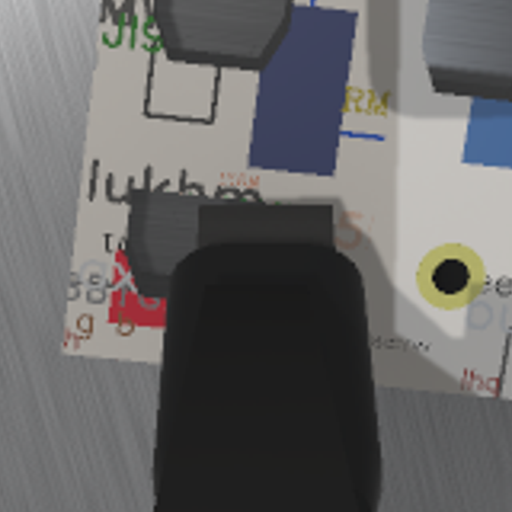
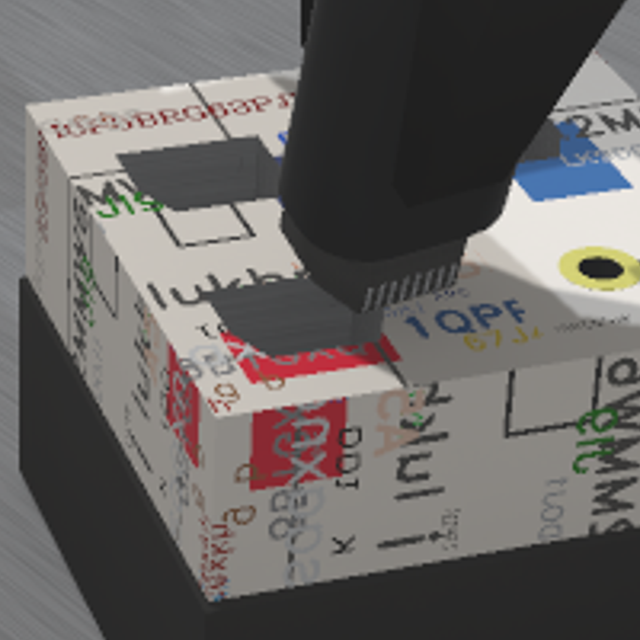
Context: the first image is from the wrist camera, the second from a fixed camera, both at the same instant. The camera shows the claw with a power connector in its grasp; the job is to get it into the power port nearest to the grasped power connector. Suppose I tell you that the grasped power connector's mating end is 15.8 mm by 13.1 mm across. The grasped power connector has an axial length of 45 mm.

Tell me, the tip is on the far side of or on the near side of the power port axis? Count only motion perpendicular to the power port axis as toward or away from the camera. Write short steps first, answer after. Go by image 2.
Image 2: tip at [376, 255], power port at [302, 314]
Image 1: tip at [265, 248], power port at [192, 248]
Let g be the gap along the axis, d the offset away from image 2's camera, and s the offset to the right in image 2
s ≈ 7.1 mm
In image 2 it looks 6.4 mm out along the axis: 0.85 g + 0.52 d - 0.01 s = 6.4
In image 1 it looks 0.4 mm out along the axis: 0.31 g - 0.81 d + 0.51 s = 0.4
Solving: g = 4.2 mm, d = 5.6 mm
=> far side

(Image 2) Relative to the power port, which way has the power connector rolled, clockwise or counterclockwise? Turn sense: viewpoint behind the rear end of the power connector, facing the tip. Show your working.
Across its tip, its midline runs from [307, 274] to [444, 235]
Matched to the power port, that would run from [302, 266] to [448, 243]
So it's rolled about 8° counterclockwise
=> counterclockwise

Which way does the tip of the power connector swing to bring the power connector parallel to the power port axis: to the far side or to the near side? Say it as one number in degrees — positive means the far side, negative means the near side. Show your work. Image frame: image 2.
If it were straight, the power connector would be seen about 60° from end-on
It's seen about 42° from end-on
Its rear end leans 60 - 42 = 18° to the near side, so its tip points to the far side
=> -18

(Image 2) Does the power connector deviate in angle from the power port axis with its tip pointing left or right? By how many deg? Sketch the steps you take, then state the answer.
Tip at [376, 255]
10 mm back along its center line: [392, 189]
If it were straight, that would be at [382, 168]
The difference has a component of 11.4 px right
At about 10.1 px/mm, that's 11.4 / 10.1 = 1.1 mm
Its rear end leans asin(1.1 / 10) = 6° that way, so its tip points left
=> 6 deg left

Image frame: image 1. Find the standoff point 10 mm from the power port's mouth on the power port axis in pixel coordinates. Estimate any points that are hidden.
[193, 275]

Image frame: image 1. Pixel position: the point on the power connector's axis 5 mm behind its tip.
[265, 273]

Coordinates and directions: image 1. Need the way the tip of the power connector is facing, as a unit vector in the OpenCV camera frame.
[0.00, -0.51, 0.86]

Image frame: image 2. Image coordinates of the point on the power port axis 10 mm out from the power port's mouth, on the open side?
[307, 228]

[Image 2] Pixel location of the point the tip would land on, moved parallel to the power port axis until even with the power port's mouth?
[373, 290]

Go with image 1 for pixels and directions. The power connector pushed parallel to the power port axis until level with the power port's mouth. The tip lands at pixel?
[263, 237]

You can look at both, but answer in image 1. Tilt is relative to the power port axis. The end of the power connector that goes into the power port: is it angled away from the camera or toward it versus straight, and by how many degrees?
Toward the camera, 18°

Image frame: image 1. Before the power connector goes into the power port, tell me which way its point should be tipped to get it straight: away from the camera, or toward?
Away
